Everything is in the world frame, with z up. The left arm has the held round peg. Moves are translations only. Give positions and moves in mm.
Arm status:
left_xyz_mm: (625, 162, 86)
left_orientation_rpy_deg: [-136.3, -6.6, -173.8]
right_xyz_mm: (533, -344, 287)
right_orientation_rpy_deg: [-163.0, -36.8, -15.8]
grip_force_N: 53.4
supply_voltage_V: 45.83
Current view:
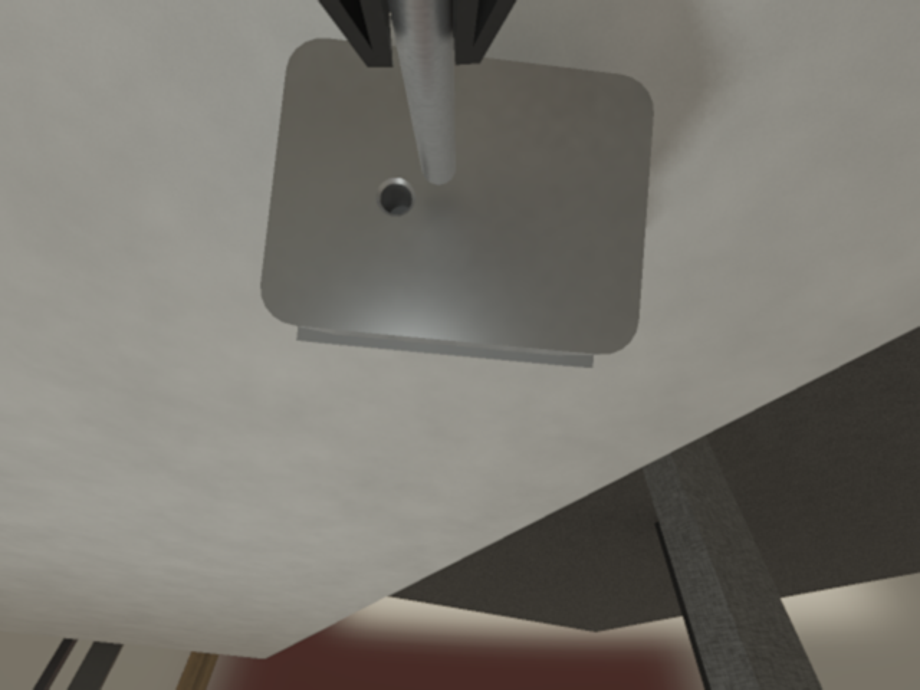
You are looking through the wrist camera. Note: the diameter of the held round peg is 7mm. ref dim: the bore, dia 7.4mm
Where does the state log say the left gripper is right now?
(625, 162, 86)
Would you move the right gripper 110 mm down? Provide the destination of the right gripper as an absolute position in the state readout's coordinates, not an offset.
(533, -344, 177)
